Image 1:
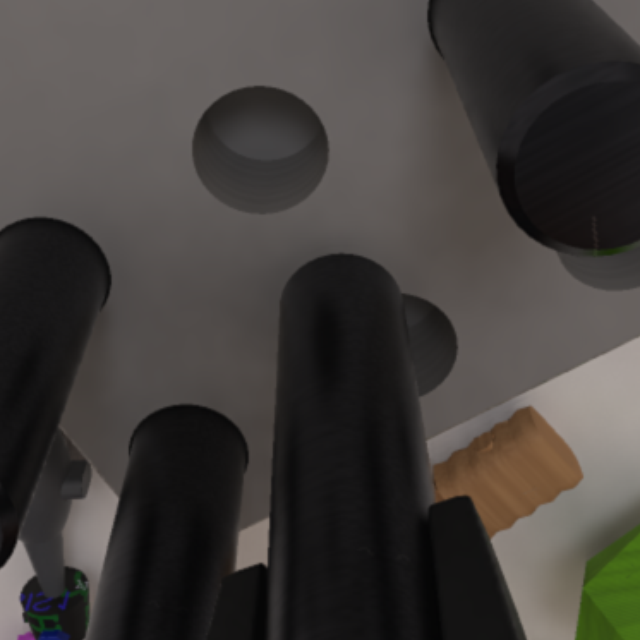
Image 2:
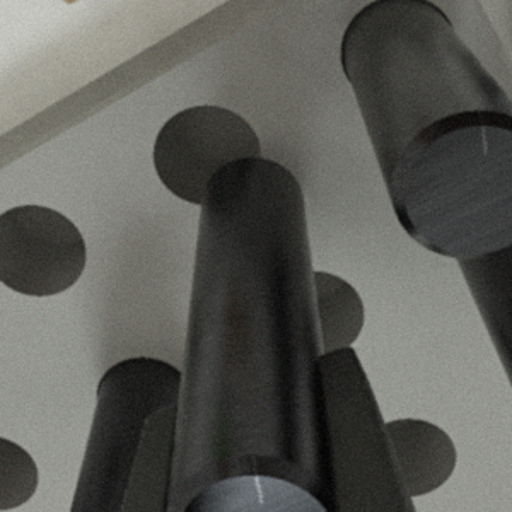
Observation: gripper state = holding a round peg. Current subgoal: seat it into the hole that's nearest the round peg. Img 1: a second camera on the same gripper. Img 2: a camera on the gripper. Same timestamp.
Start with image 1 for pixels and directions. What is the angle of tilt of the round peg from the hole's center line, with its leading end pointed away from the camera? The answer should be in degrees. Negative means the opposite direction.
0
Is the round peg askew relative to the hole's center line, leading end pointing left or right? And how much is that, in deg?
0°
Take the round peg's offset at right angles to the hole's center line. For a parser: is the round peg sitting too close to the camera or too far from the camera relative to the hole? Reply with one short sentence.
It is too close to the camera.
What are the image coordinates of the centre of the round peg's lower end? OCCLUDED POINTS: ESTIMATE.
(341, 304)
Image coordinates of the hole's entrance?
(393, 349)
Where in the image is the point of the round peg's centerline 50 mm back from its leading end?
(351, 487)
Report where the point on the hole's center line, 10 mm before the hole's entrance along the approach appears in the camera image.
(398, 379)
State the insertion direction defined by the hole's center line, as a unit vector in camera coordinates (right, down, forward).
[0.02, -0.40, 0.92]
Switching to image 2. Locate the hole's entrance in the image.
(207, 156)
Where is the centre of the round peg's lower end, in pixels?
(252, 201)
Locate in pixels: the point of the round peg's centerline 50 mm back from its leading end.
(253, 338)
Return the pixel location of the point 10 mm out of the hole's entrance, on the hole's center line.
(204, 176)
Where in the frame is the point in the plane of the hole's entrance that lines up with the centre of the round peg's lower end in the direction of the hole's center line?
(252, 199)
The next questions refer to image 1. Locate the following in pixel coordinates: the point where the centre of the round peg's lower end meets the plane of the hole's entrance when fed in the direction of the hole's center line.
(341, 301)
